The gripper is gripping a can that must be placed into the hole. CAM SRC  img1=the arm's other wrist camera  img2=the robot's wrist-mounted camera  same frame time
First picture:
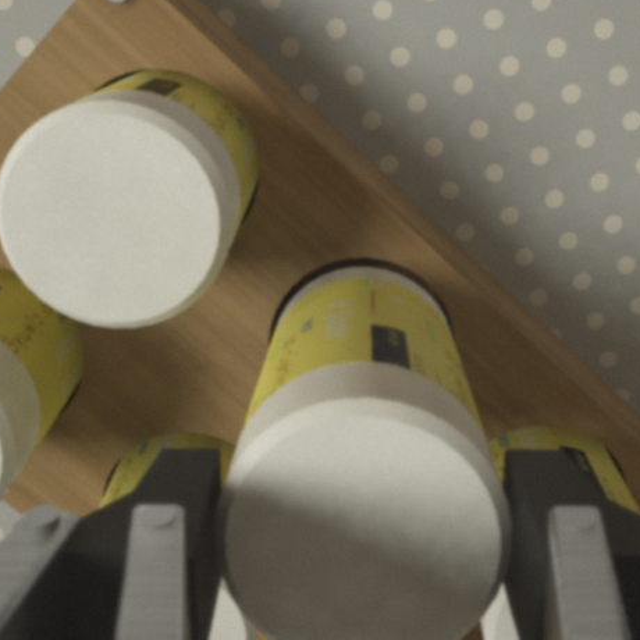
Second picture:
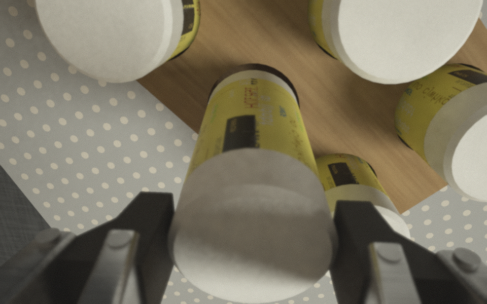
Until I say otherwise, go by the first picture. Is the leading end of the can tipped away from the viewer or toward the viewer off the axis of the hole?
Away
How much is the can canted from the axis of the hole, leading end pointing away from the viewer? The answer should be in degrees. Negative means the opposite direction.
6
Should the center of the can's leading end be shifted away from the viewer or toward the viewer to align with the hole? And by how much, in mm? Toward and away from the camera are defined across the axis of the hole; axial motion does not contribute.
0.0 mm
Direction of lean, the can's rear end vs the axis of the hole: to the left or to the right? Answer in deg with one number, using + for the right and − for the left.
-1
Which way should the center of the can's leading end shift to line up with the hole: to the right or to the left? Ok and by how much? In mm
Left, 0.2 mm
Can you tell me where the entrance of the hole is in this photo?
(361, 345)
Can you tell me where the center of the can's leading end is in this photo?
(362, 352)
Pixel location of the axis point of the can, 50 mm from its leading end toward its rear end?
(362, 438)
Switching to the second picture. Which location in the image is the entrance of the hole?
(253, 110)
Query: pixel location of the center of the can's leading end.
(252, 113)
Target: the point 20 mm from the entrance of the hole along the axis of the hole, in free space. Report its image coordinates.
(252, 124)
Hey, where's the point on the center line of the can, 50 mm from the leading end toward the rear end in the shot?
(252, 172)
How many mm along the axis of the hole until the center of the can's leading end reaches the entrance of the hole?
4.0 mm
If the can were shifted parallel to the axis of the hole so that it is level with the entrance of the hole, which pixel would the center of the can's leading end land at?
(252, 110)
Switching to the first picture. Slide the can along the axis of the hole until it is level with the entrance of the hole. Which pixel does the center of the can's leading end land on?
(362, 345)
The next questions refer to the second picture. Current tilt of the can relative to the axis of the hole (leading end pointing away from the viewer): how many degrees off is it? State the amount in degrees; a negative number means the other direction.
-6
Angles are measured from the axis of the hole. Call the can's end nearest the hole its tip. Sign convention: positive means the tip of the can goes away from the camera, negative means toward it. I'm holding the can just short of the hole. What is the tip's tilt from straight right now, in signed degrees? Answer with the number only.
-6
